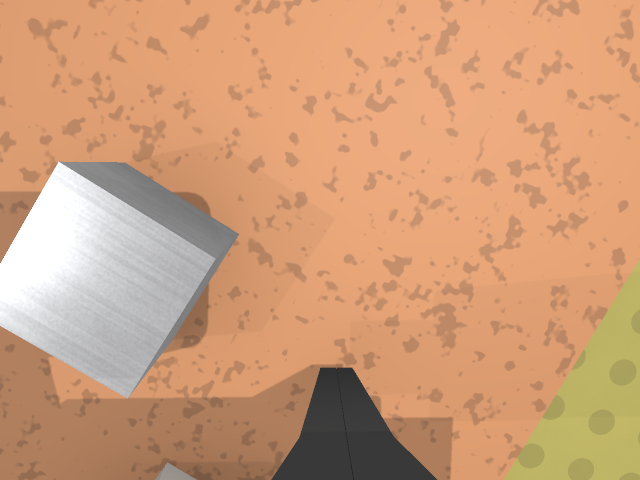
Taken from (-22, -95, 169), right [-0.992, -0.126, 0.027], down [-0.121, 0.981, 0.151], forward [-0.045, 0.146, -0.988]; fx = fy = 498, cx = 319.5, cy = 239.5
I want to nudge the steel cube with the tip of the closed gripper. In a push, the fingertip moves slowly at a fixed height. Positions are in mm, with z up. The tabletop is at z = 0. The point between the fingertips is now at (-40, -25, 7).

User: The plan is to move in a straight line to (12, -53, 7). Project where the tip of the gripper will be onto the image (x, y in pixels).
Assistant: (190, 278)

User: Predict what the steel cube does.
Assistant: It slides along with almost no turn.

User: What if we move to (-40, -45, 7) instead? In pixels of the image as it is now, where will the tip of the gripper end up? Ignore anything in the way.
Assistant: (343, 319)

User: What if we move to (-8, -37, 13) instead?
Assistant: (244, 338)

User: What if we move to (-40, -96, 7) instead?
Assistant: (364, 169)
